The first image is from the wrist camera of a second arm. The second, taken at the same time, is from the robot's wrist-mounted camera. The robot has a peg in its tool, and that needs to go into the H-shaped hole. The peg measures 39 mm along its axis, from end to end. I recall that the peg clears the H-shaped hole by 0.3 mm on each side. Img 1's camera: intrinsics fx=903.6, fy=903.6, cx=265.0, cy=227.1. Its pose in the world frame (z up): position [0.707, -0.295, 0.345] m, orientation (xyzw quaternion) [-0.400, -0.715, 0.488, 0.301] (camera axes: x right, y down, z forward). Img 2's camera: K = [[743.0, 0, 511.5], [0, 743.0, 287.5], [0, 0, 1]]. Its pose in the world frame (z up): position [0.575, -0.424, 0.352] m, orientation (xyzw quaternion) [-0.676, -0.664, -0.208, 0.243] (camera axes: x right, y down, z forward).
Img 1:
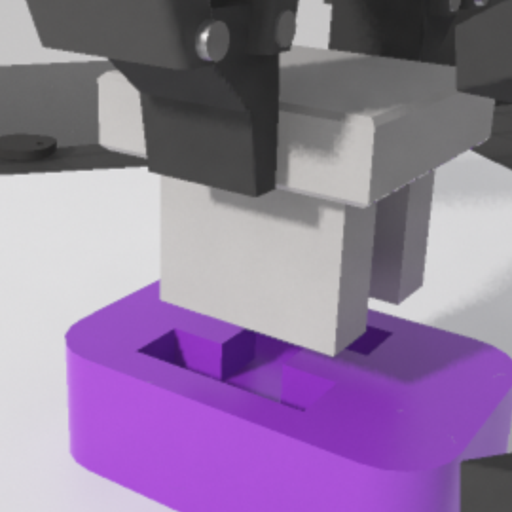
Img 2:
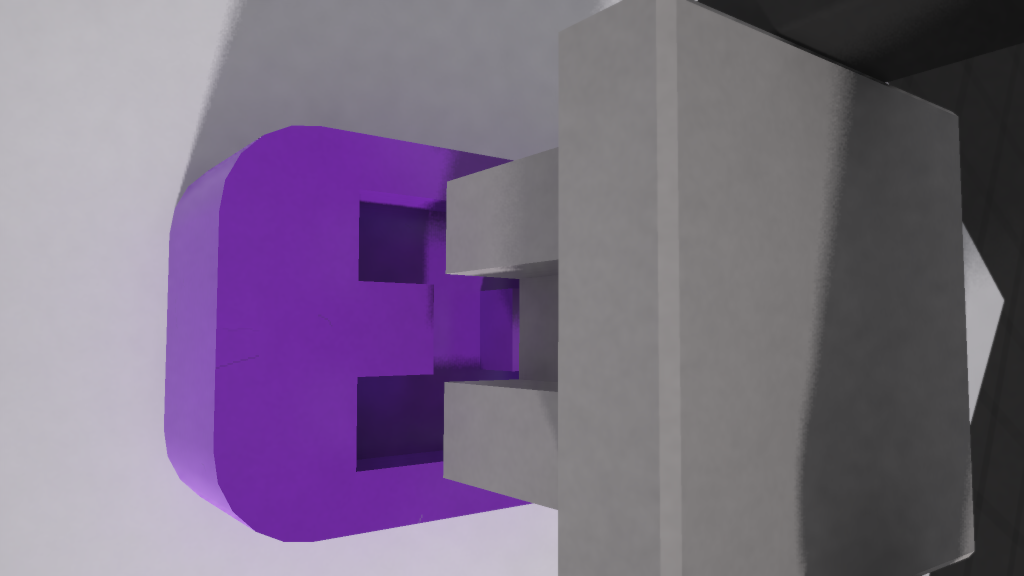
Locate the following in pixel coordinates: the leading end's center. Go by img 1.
(295, 292)
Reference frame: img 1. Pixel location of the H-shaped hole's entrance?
(268, 341)
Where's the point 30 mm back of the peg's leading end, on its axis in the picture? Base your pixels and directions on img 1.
(304, 127)
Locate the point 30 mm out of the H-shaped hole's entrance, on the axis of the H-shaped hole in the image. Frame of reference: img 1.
(275, 186)
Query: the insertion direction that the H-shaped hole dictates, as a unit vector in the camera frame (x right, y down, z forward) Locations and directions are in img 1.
[-0.04, 0.94, 0.34]
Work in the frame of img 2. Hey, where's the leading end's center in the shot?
(557, 329)
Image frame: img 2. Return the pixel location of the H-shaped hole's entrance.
(474, 329)
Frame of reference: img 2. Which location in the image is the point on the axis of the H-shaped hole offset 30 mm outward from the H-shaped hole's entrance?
(636, 326)
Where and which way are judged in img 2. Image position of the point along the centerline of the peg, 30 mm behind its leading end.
(760, 327)
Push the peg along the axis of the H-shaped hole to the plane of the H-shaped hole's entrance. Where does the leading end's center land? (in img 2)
(504, 330)
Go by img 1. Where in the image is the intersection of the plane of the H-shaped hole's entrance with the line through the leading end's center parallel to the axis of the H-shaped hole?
(292, 349)
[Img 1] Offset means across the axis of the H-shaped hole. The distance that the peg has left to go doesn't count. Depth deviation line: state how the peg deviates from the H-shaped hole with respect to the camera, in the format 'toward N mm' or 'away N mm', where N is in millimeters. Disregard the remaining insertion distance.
toward 2.6 mm
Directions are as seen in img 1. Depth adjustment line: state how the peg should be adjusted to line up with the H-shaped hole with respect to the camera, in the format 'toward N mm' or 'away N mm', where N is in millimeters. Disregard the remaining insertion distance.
away 2.6 mm
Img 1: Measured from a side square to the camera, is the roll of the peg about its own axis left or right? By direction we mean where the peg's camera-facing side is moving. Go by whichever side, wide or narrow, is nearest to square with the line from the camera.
left
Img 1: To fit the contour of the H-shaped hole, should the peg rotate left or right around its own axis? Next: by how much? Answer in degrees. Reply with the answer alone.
right, 0.5°
